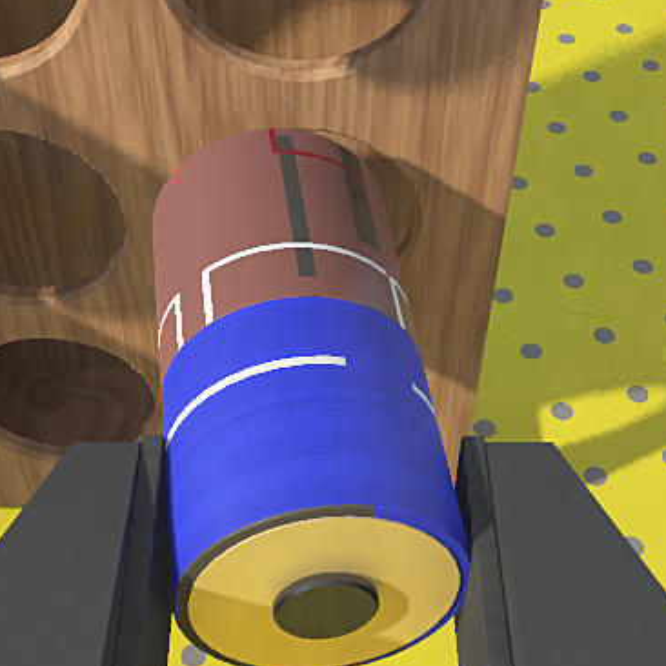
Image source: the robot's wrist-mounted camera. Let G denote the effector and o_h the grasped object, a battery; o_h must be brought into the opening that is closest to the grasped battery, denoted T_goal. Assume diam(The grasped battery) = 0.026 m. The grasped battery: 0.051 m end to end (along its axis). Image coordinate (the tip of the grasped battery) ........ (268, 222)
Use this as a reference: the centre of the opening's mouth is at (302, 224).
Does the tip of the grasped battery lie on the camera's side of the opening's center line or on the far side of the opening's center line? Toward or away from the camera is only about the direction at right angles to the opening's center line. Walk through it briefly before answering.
Tip at (268, 222), opening at (302, 224)
Gap along the axis ≈ 6.0 mm
Pushed straight in, it lands at (269, 187)
Its miss has a component of 36.3 px towards the camera
Scale that way ≈ 6.4 px/mm
Offset = 36.3 / 6.4 = 5.7 mm
=> camera's side

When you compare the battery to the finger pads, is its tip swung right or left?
left

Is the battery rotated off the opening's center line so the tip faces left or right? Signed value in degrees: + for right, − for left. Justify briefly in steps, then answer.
Tip at (268, 222)
50 mm back along its center line: (324, 600)
If it were straight, that would be at (255, 619)
The difference has a component of 68.5 px right
At about 11.57 px/mm, that's 68.5 / 11.57 = 5.9 mm
Its back end leans asin(5.9 / 50) = 7° that way, so its tip points left
=> -7

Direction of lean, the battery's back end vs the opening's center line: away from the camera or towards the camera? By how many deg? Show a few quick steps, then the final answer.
If it were straight, the battery would be seen about 43° from end-on
It's seen about 40° from end-on
Its back end leans 43 - 40 = 3° towards the camera, so its tip points away from the camera
=> 3° towards

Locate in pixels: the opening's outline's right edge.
(414, 226)

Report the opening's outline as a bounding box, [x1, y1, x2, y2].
[189, 135, 415, 301]

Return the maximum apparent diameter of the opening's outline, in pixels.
226

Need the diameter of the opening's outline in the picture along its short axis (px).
167

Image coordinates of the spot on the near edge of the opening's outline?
(305, 134)

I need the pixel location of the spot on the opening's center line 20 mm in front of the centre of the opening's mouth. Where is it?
(301, 351)

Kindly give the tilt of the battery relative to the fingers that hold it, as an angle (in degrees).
7

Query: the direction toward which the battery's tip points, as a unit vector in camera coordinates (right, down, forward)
[-0.12, -0.75, 0.65]

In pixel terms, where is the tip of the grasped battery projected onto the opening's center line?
(301, 259)
